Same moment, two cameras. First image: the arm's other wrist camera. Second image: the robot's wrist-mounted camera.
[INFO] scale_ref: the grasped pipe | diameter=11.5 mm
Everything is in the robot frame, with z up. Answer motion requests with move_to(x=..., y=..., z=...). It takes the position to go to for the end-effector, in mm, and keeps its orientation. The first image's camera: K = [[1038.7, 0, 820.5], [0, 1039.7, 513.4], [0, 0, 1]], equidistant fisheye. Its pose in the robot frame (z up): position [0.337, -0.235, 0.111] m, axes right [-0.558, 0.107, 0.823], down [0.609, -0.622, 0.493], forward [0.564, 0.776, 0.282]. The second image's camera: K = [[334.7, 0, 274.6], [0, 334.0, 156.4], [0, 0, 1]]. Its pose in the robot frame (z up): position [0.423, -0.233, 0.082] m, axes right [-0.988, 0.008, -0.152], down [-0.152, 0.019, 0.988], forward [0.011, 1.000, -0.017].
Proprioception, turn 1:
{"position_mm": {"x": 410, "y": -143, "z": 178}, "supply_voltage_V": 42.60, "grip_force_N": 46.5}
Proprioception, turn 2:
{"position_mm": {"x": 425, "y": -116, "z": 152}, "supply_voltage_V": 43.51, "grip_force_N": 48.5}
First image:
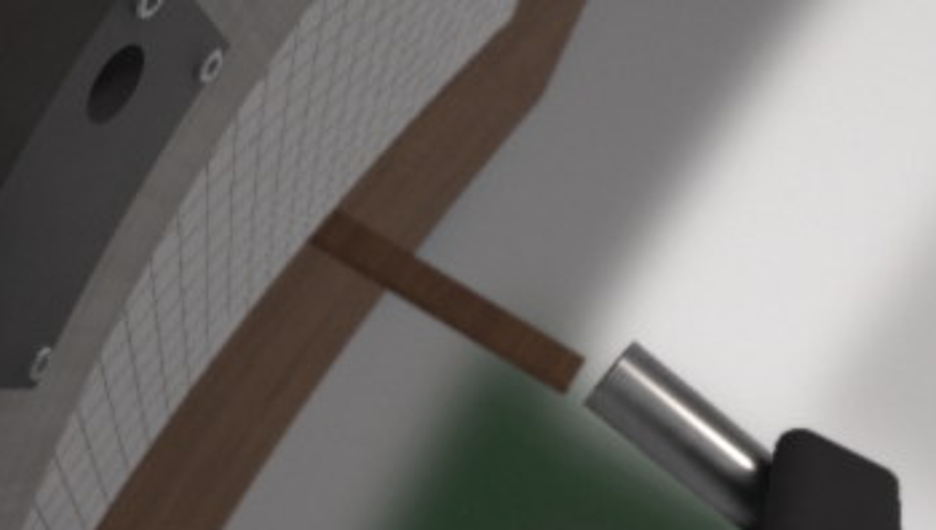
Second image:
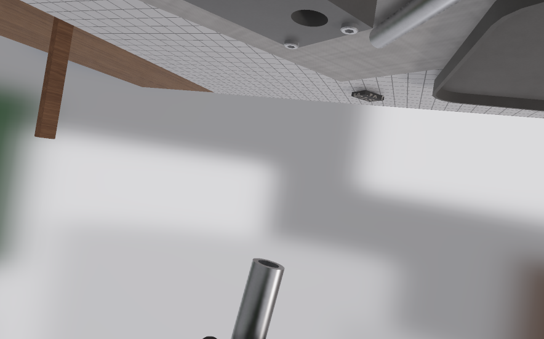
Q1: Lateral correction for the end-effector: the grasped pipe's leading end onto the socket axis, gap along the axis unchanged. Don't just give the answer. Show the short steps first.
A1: Now at {"x": 425, "y": -116, "z": 152}
Move by {"x": -1, "y": -3, "z": 0}
x: 425 - 1 = 424
y: -116 - 3 = -119
z: 152 + 0 = 152
Answer: move_to(x=424, y=-119, z=152)

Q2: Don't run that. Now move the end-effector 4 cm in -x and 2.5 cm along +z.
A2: move_to(x=385, y=-116, z=177)
